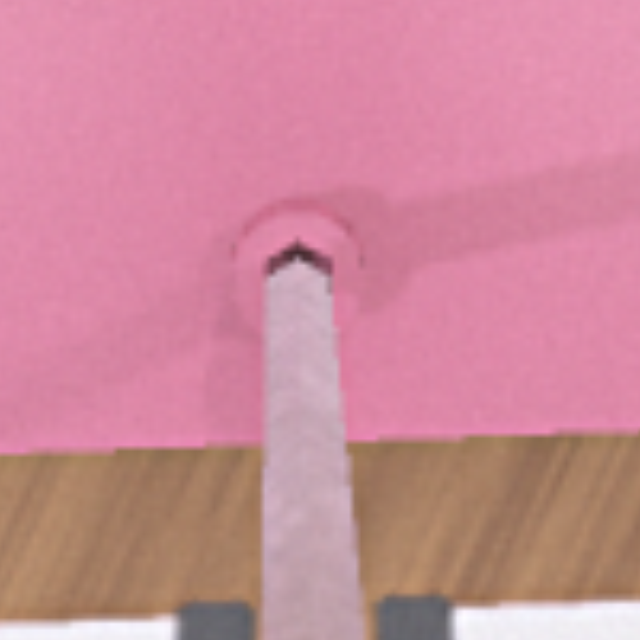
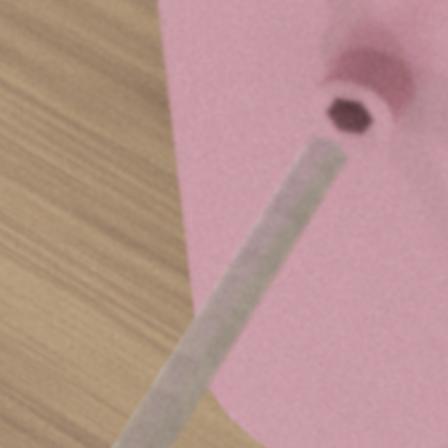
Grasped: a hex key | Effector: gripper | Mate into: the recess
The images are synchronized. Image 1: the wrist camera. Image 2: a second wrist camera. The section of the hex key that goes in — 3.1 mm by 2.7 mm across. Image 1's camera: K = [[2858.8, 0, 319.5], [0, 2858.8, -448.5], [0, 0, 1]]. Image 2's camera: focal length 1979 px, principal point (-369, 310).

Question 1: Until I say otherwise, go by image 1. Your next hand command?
It's lined up and straight, so slide it straight in.

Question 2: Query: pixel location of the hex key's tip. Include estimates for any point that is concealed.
(298, 295)

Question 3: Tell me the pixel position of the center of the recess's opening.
(298, 279)

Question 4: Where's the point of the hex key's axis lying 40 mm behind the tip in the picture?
(310, 577)

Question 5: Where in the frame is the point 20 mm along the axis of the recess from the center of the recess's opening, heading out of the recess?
(300, 386)

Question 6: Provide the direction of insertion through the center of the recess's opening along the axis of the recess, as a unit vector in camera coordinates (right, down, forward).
[-0.01, 0.06, 1.00]

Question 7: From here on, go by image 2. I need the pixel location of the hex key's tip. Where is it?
(326, 151)

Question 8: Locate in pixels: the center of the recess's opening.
(349, 116)

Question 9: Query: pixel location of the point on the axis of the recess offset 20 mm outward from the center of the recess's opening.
(226, 315)

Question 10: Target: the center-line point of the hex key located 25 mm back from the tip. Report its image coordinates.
(163, 412)

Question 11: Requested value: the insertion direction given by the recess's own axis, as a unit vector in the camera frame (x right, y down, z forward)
[0.56, -0.67, 0.49]

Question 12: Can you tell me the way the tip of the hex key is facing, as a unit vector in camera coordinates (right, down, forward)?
[0.56, -0.66, 0.50]

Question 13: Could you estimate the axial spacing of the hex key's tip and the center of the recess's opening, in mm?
3.8 mm

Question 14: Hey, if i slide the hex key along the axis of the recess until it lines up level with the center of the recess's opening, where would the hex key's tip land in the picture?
(348, 116)

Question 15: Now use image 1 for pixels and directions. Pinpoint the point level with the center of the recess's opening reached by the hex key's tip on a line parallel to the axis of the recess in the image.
(298, 277)
